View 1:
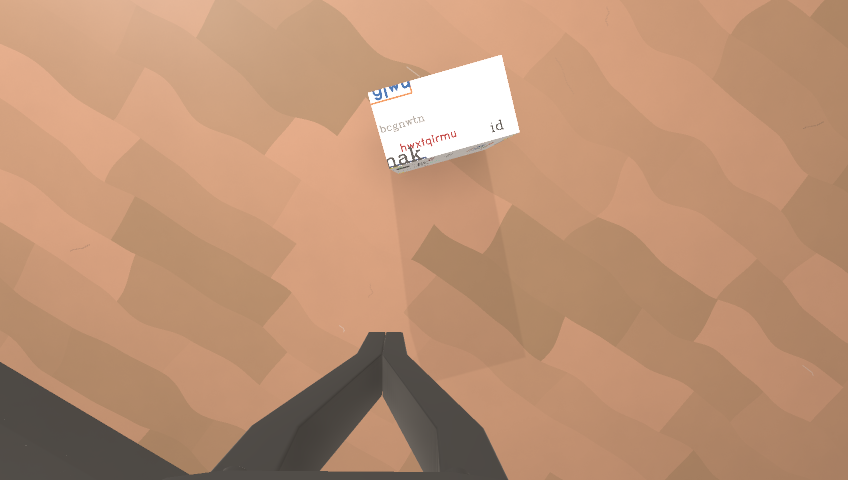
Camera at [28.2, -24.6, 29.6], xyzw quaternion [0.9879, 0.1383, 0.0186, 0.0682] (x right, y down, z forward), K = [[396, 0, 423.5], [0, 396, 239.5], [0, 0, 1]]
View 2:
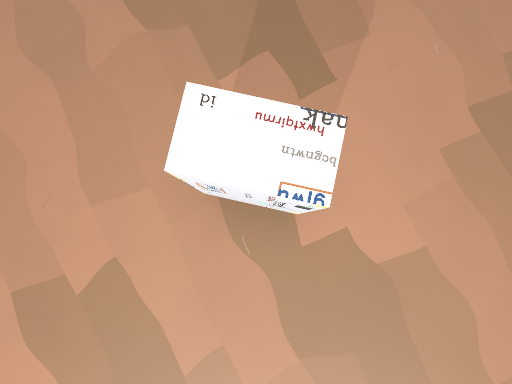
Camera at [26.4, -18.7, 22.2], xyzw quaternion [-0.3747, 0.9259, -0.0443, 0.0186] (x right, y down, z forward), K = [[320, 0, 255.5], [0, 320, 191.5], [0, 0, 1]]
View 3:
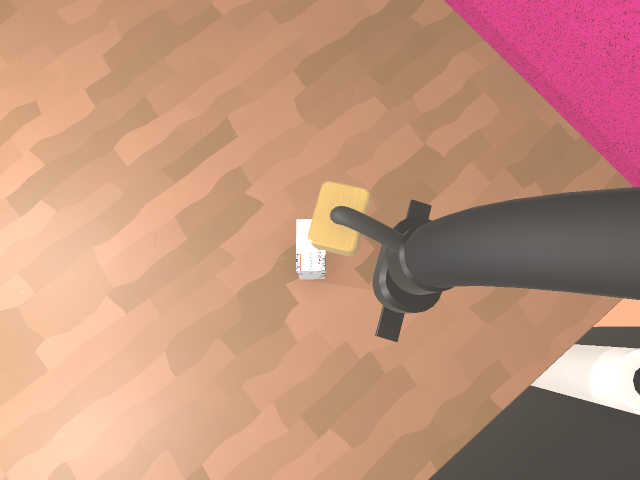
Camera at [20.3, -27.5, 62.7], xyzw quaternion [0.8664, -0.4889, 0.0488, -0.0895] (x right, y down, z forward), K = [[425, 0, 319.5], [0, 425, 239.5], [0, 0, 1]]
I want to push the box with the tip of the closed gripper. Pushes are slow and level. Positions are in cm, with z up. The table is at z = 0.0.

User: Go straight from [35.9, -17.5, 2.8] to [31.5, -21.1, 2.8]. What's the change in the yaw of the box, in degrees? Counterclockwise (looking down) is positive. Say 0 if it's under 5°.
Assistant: -30
